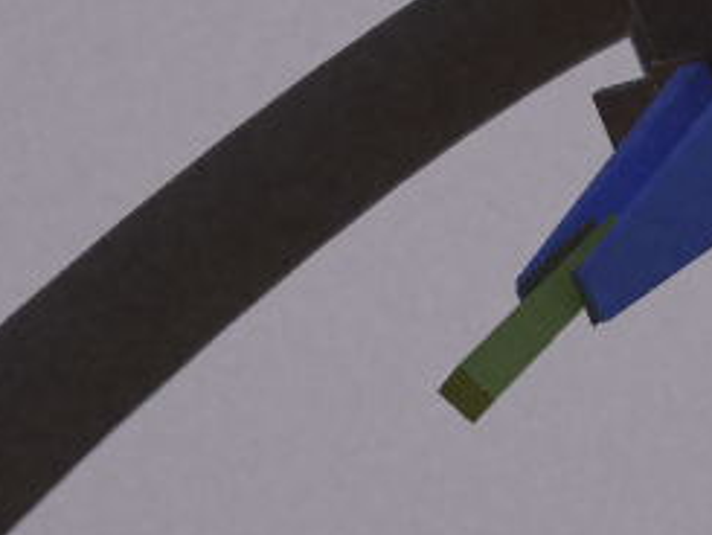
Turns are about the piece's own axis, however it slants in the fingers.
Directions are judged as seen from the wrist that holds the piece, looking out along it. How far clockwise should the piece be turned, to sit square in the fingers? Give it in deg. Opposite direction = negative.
-32
